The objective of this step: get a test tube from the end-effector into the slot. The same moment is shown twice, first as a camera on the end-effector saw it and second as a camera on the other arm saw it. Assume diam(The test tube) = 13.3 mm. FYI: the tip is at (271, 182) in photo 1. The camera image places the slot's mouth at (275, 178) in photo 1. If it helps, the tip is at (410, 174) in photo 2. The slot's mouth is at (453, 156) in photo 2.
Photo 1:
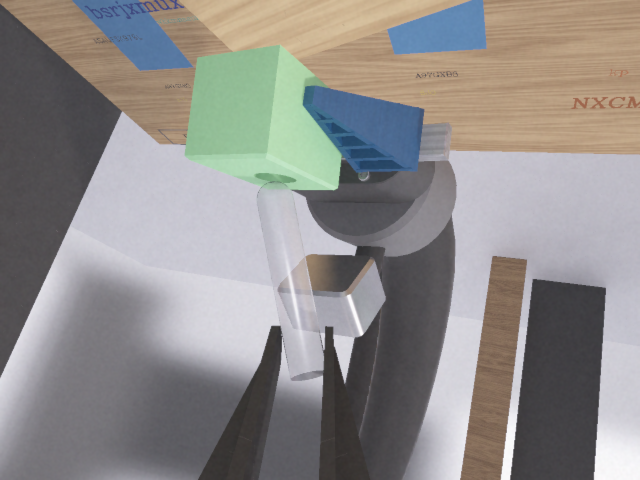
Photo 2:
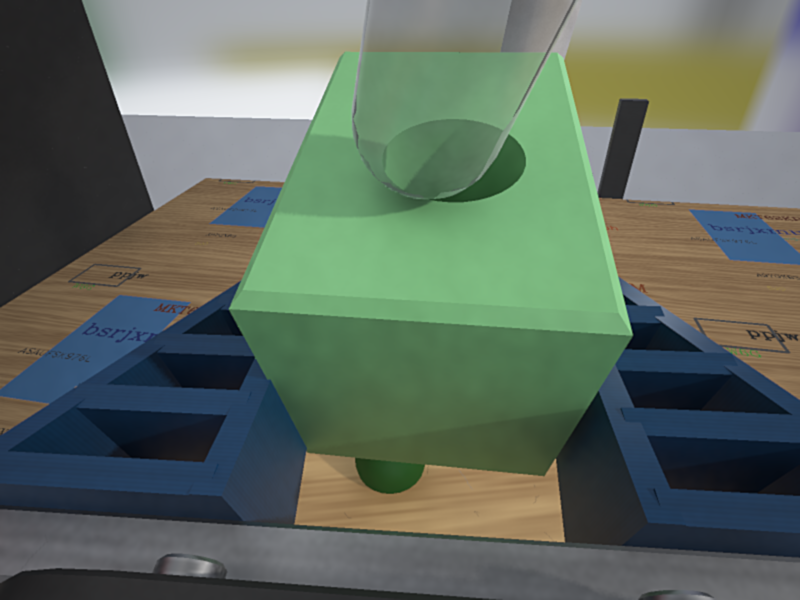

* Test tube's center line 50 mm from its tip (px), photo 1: (298, 320)
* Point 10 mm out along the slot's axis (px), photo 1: (271, 206)
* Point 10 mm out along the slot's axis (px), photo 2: (458, 56)
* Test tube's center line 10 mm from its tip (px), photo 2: (439, 85)
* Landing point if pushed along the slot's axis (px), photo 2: (411, 179)
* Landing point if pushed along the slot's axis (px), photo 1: (271, 180)

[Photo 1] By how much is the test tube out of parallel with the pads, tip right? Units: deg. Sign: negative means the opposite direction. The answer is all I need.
-12

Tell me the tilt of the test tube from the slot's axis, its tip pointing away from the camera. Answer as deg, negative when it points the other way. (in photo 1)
2

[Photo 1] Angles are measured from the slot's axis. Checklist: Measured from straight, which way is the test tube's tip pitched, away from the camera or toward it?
The tip is pitched 2° away from the camera.

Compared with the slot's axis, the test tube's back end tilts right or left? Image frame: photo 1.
Right

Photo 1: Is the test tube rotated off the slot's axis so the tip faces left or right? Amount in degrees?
Left, 17°

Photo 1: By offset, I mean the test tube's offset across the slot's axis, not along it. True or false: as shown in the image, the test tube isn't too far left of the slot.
False

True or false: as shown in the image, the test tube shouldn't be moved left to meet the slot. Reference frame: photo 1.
True

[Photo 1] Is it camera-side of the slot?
No.
